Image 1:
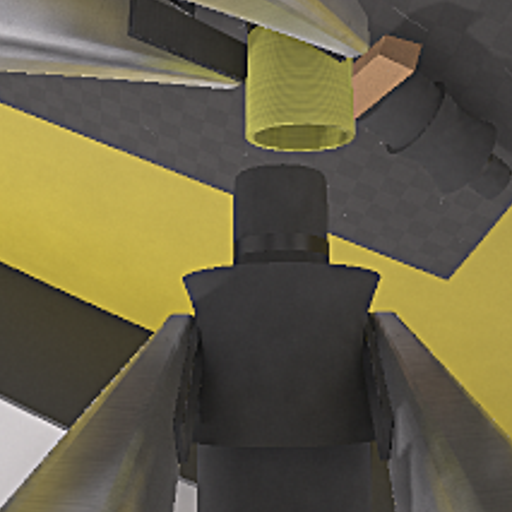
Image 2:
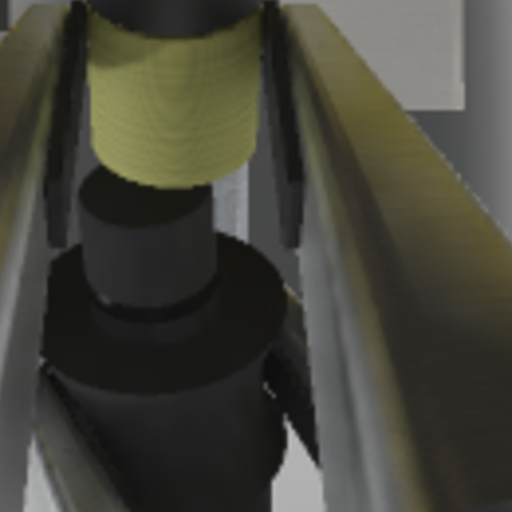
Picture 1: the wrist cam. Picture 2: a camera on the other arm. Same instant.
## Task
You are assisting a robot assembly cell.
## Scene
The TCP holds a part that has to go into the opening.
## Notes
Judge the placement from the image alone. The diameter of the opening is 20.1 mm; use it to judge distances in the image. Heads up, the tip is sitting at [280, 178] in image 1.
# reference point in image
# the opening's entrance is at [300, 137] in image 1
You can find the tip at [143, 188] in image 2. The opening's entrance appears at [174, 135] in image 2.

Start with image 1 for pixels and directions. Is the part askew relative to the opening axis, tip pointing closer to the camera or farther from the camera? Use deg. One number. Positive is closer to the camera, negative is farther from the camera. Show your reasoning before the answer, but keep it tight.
If it were straight, the part would be seen about 78° from end-on
It's seen about 72° from end-on
Its rear end leans 78 - 72 = 6° closer to the camera, so its tip points farther from the camera
Answer: -6

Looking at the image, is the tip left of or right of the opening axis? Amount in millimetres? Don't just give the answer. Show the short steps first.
Tip at [280, 178], opening at [300, 137]
Gap along the axis ≈ 8.5 mm
Pushed straight in, it lands at [279, 139]
Its miss has a component of 20.6 px left
Scale that way ≈ 4.7 px/mm
Offset = 20.6 / 4.7 = 4.4 mm
Answer: left, 4.4 mm

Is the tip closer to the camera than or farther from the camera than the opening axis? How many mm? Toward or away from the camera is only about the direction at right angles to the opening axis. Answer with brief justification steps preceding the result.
Image 1: tip at [280, 178], opening at [300, 137]
Image 2: tip at [143, 188], opening at [174, 135]
Let g be the gap along the axis, d the offset away from image 1's camera, and s the offset to the right in image 1
s ≈ -4.4 mm
In image 1 it looks 8.5 mm out along the axis: 0.96 g + 0.27 d = 8.5
In image 2 it looks 7.6 mm out along the axis: 0.8 g - 0.5 d - 0.34 s = 7.6
Solving: g = 8.5 mm, d = 1.4 mm
Answer: farther, 1.4 mm

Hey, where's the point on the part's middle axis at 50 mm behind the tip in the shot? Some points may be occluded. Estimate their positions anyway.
[283, 420]

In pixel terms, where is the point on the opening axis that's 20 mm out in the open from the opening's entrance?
[301, 231]

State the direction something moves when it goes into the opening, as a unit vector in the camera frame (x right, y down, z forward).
[-0.01, -0.99, 0.16]

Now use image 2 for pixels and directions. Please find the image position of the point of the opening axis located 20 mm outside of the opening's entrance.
[174, 241]

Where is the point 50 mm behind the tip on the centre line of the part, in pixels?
[166, 424]

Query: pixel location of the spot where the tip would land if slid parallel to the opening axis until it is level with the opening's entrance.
[143, 141]
